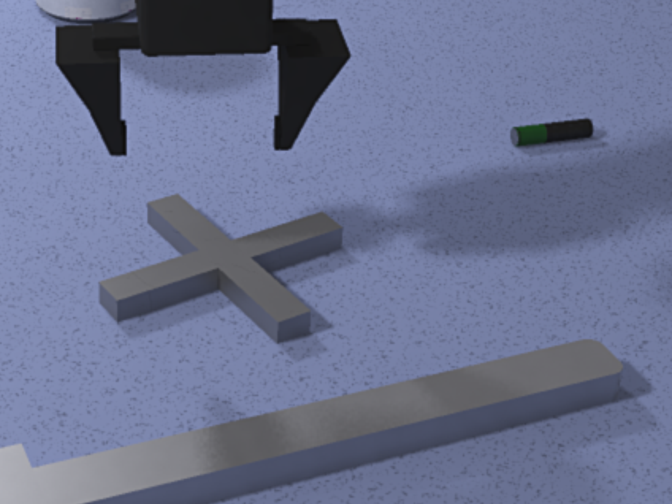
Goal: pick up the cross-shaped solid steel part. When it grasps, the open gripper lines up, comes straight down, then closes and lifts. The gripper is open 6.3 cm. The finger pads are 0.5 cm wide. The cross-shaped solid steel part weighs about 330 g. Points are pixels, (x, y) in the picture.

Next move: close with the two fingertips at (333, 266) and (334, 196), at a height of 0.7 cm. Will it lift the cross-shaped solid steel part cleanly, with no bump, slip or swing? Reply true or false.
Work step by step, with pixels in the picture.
Way in: clear.
The fingers overlap it by 0.4 cm from their tips.
They meet a corner or a slope.
That's too steep for friction to hold.
Answer: false
